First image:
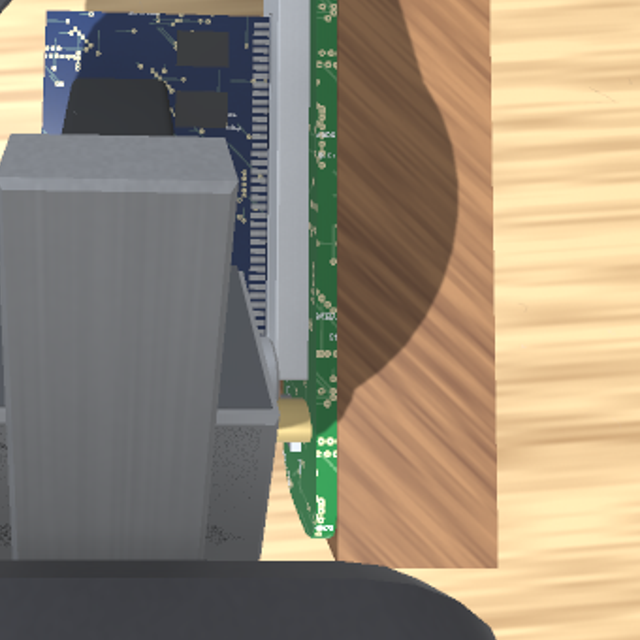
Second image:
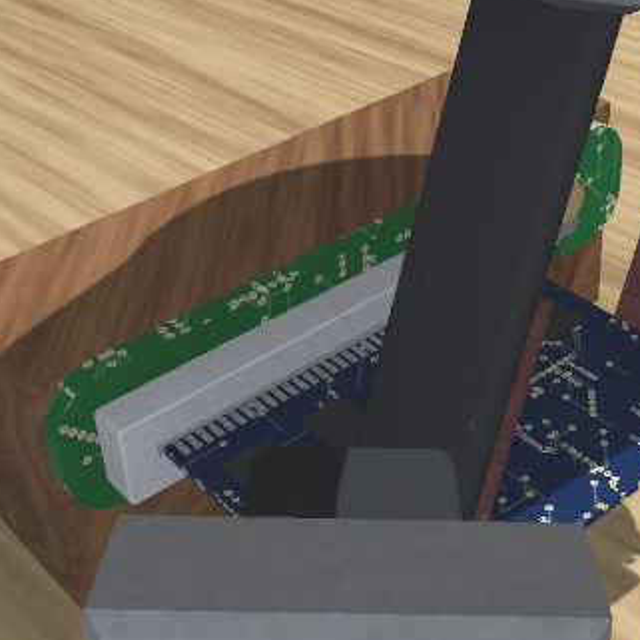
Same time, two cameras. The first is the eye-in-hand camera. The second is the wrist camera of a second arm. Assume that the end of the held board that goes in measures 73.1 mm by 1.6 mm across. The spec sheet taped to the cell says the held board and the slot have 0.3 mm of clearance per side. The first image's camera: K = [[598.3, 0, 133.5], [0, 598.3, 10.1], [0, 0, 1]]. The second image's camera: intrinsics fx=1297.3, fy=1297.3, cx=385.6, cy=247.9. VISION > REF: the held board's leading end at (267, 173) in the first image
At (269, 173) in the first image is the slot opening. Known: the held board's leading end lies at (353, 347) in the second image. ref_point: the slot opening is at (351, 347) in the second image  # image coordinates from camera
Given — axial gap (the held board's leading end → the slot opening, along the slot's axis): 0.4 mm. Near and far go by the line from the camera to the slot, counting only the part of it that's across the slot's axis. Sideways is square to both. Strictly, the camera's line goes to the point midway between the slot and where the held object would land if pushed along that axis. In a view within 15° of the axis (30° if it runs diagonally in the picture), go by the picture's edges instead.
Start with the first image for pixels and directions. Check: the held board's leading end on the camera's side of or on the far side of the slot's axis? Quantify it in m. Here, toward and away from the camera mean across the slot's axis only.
0.000 m
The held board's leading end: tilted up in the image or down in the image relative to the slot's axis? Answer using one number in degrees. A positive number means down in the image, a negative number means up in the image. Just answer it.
0.4
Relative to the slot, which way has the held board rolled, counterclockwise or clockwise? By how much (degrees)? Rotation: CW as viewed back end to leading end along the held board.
0.0°
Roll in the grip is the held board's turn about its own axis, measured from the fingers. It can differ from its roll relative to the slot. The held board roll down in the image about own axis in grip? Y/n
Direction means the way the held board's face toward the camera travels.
No
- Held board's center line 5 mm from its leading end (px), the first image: (246, 172)
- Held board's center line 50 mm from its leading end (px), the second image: (581, 507)
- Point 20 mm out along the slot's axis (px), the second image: (434, 404)
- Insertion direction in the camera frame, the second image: [-0.65, -0.39, 0.65]
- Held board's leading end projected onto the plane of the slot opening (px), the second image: (351, 346)
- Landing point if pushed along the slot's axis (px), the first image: (269, 173)
